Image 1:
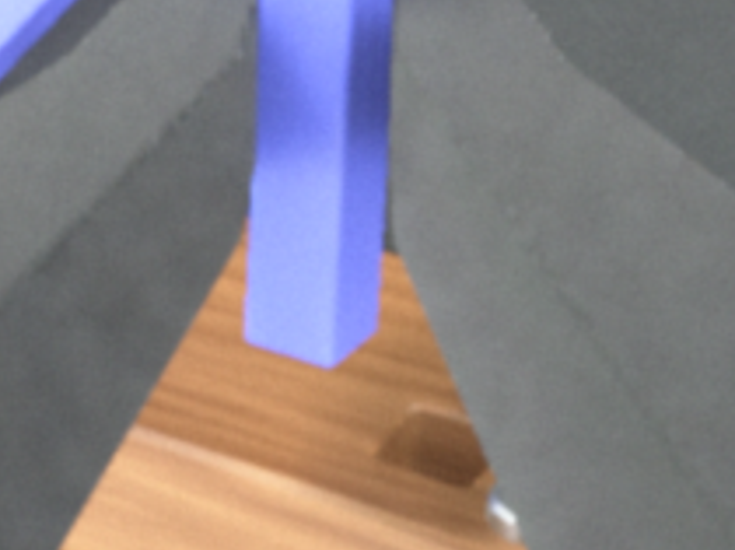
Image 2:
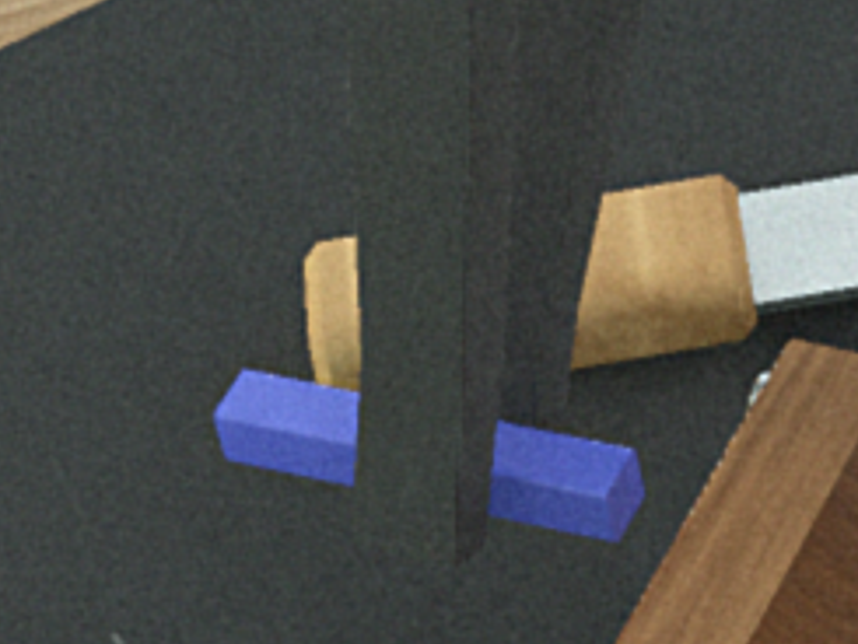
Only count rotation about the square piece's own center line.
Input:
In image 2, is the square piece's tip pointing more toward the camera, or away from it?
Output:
Toward
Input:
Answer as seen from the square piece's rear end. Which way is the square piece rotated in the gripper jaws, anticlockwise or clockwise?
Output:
Clockwise
